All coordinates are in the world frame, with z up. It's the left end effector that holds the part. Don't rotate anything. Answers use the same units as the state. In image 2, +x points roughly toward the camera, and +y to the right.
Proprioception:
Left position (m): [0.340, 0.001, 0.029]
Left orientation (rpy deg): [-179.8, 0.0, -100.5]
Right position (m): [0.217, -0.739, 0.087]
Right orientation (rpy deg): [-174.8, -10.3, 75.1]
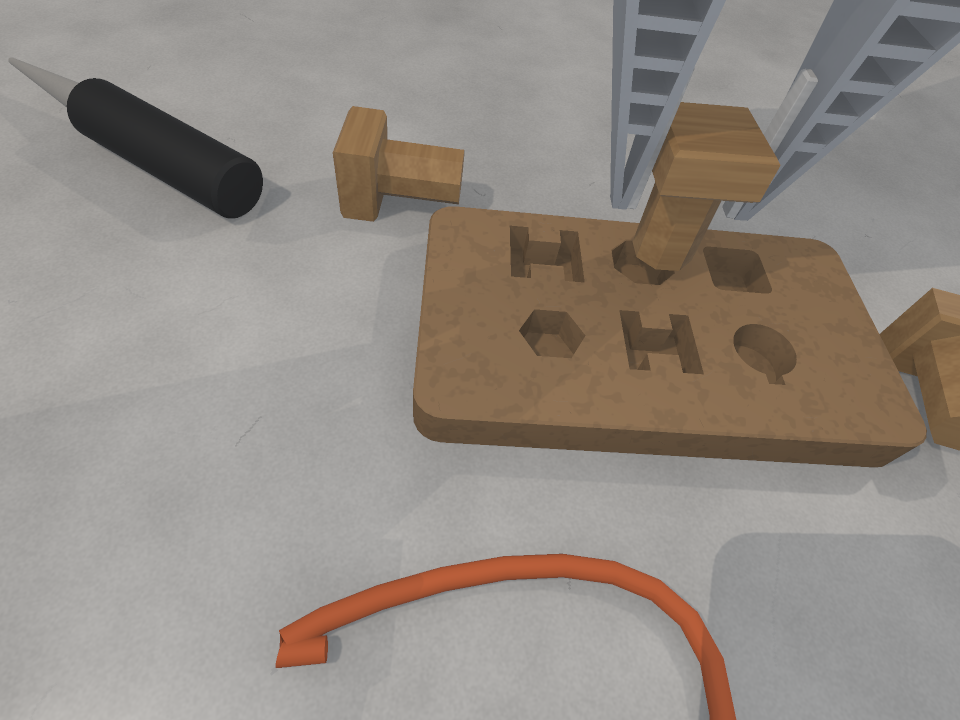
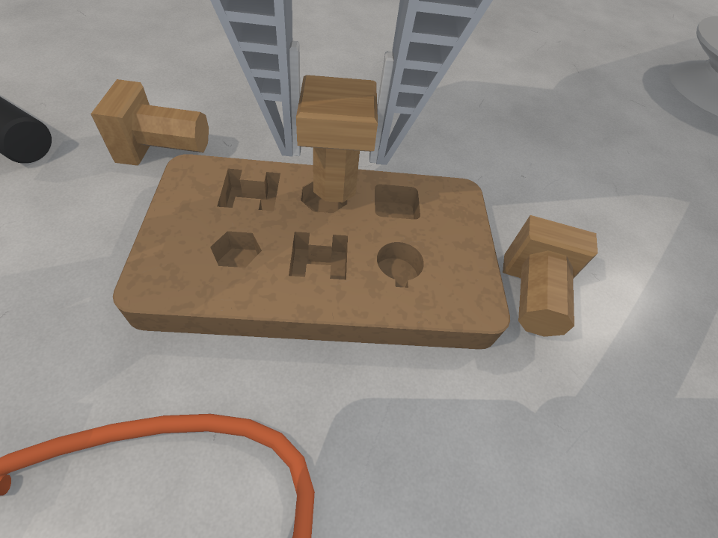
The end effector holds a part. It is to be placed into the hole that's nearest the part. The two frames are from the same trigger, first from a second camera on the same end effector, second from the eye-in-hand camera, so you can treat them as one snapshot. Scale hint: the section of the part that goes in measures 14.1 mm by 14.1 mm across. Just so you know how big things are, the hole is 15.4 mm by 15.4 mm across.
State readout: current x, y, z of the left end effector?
[0.340, 0.001, 0.029]

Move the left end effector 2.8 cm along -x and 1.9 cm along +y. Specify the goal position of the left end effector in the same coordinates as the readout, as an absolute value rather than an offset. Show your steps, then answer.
Now at [0.340, 0.001, 0.029]
Move by [-0.028, 0.019, 0.000]
x: 0.340 - 0.028 = 0.312
y: 0.001 + 0.019 = 0.020
z: 0.029 + 0.000 = 0.029
Final answer: [0.312, 0.020, 0.029]
